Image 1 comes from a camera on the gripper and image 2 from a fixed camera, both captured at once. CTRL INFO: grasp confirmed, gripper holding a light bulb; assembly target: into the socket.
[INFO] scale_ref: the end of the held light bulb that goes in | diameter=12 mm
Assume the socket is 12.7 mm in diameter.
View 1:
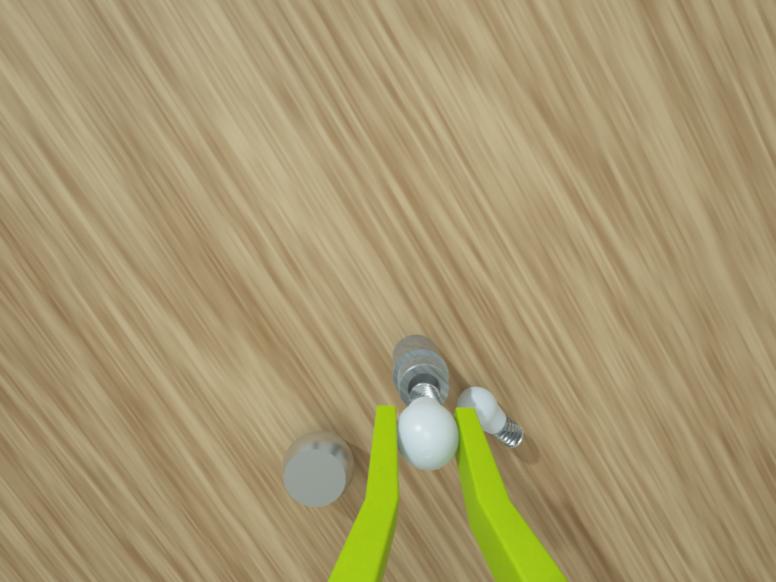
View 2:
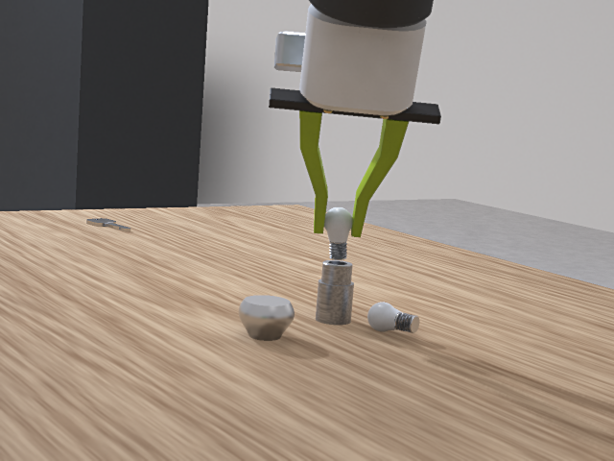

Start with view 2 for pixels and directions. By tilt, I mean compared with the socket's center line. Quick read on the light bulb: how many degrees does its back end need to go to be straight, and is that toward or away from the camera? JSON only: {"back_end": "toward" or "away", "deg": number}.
{"back_end": "away", "deg": 2}
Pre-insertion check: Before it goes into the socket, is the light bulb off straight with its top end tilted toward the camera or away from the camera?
Its top end is tilted 2° toward the camera.
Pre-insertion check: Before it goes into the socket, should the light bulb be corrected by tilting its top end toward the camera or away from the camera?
Its top end should be tilted 2° away from the camera.
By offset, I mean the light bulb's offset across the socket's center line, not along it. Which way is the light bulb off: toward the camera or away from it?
Toward the camera, 2 mm.
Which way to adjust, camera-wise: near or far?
Far.
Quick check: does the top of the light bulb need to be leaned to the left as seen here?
No.
